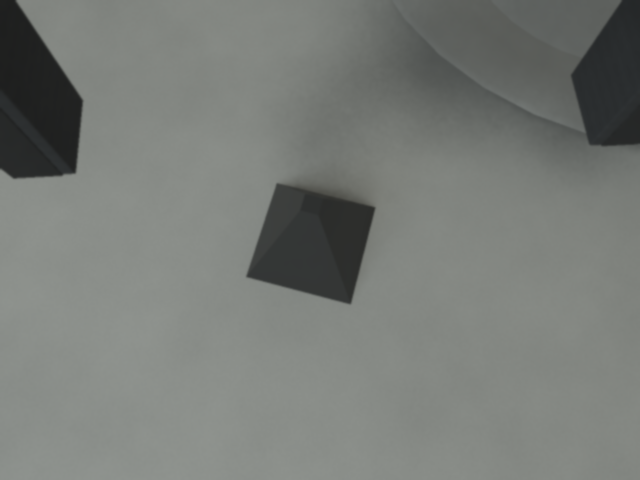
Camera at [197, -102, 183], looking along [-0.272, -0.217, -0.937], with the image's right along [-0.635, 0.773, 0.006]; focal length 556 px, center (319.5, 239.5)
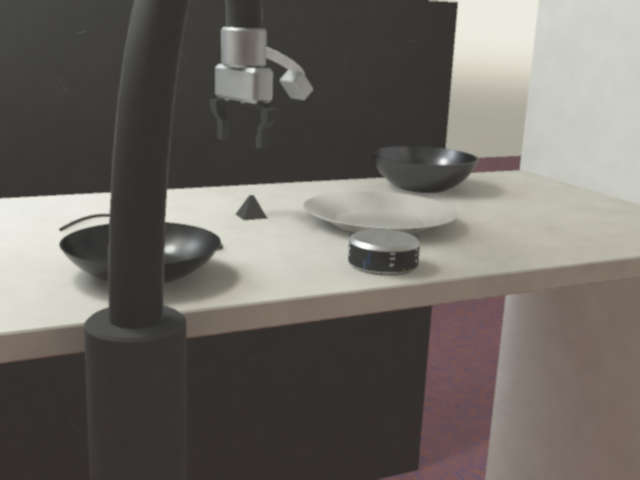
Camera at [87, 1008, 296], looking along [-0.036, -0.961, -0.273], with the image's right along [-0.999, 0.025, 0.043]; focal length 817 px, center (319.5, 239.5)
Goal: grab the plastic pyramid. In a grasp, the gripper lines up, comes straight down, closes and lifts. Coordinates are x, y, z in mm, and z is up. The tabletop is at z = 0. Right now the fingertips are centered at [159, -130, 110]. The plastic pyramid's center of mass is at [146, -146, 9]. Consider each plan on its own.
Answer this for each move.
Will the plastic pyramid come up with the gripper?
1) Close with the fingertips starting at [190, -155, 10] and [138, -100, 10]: No.
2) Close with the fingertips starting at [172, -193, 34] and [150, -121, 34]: No.
